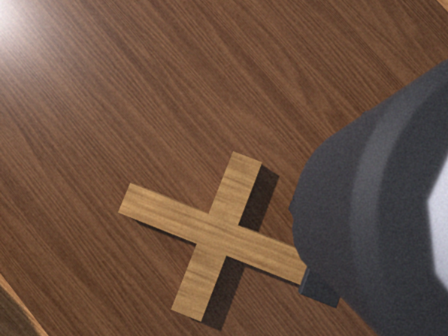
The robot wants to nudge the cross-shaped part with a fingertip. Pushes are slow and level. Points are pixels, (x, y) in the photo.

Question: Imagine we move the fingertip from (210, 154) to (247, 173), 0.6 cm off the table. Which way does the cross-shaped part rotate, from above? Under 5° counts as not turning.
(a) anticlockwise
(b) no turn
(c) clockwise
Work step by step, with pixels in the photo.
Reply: In the photo, it goes mostly right.
The center of mass is at (217, 233).
The push's line passes above the center of mass.
Pushing right, above the center of mass, turns it clockwise.
Answer: c
